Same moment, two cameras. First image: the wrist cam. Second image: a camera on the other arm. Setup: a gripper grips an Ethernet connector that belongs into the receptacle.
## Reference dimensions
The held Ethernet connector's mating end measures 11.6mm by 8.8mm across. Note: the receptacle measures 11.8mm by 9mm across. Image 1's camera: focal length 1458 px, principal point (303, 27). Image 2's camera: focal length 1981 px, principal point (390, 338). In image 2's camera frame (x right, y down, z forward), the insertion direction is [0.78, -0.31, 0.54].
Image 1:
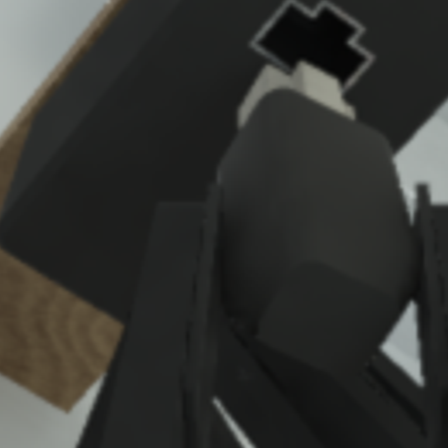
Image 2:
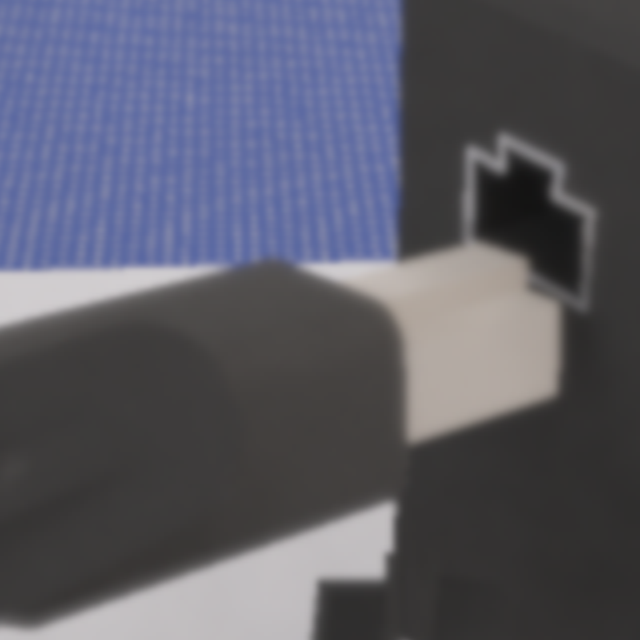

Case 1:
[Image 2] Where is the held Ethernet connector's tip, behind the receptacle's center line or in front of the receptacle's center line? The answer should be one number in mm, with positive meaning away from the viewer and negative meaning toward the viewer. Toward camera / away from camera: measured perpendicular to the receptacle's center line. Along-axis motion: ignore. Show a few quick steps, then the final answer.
Image 2: leading end at (503, 325), receptacle at (527, 227)
Image 1: leading end at (295, 107), receptacle at (312, 50)
Let g be the gap along the axis, d the offset away from image 2's camera, and s the offset downward in image 2
s ≈ 5.8 mm
In image 2 it looks 4.0 mm out along the axis: 0.79 g + 0.61 d - 0.02 s = 4.0
In image 1 it looks -2.2 mm across the axis (right is positive): -1.0 d - 0.06 s = -2.2
Solving: g = 3.8 mm, d = 1.9 mm
Final answer: 1.9
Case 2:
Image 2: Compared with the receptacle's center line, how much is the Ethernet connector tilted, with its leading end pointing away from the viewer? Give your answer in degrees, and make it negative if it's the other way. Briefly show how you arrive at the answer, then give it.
Leading end at (503, 325)
20 mm back along its center line: (273, 394)
If it were straight, that would be at (273, 420)
The difference has a component of 8.3 px toward the viewer
At about 7.52 px/mm, that's 8.3 / 7.52 = 1.1 mm
Its rear end leans asin(1.1 / 20) = 3° that way, so its leading end points away from the viewer
Final answer: 3
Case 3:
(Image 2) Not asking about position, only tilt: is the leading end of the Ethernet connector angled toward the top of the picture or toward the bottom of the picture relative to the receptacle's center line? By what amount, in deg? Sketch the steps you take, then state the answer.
Leading end at (503, 325)
20 mm back along its center line: (273, 394)
If it were straight, that would be at (273, 420)
The difference has a component of 23.8 px toward the top of the picture
At about 15.42 px/mm, that's 23.8 / 15.42 = 1.5 mm
Its rear end leans asin(1.5 / 20) = 4° that way, so its leading end points toward the bottom of the picture
Final answer: Down, 4 degrees
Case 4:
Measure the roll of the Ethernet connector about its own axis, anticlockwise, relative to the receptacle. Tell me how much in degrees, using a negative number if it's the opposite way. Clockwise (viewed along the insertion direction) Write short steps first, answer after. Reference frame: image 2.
Across its leading end, its midline runs from (502, 383) to (503, 266)
Matched to the receptacle, that would run from (496, 379) to (510, 268)
So it's rolled about 8° anticlockwise
Final answer: 8
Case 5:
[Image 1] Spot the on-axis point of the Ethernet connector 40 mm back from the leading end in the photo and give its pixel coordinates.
(321, 276)
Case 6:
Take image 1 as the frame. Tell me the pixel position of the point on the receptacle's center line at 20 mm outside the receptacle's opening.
(315, 130)
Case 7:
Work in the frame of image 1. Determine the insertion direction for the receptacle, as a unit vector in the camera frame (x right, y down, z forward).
[-0.01, -0.41, 0.91]
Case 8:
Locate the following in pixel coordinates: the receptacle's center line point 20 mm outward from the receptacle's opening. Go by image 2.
(299, 314)
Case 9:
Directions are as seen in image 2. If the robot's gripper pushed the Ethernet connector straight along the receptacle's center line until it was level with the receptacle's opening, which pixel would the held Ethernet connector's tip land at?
(541, 309)
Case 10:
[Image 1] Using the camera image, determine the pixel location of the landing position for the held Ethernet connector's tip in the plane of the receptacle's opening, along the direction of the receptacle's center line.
(295, 93)
